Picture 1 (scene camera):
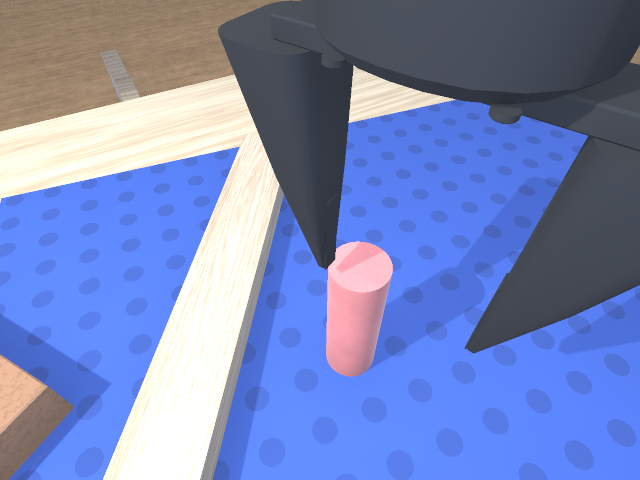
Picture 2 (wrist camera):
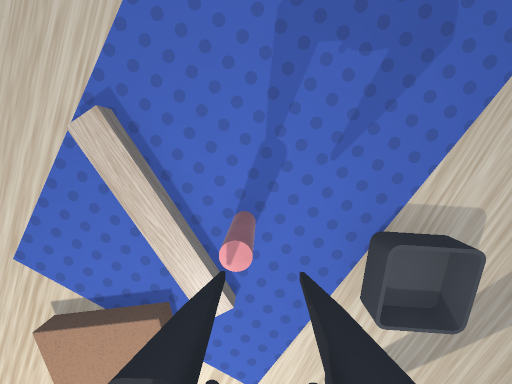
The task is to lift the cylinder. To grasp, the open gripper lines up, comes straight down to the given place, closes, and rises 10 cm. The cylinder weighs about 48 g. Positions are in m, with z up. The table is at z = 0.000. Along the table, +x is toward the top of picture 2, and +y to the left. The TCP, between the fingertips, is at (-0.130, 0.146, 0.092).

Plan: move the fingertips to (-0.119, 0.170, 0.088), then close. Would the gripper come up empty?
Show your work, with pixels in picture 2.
Open fingertips: (197, 259) and (269, 260)
Their height above the table: 0.088 m
Way in: clear.
Between the pads: nothing. They close 0.003 m short of it.
Answer: Yes.

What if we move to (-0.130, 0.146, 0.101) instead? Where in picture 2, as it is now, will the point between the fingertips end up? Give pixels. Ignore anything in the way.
(262, 282)

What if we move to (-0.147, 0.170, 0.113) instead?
(229, 312)
